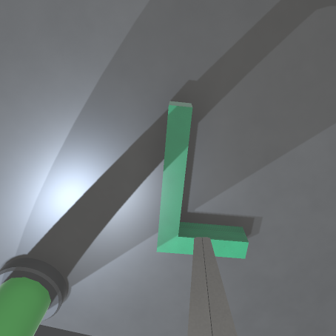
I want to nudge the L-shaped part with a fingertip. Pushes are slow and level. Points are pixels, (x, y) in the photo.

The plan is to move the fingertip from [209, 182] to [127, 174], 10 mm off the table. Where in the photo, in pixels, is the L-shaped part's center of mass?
[186, 201]

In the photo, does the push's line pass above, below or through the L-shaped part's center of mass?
Above it

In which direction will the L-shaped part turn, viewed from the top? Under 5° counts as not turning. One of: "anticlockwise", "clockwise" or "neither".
anticlockwise
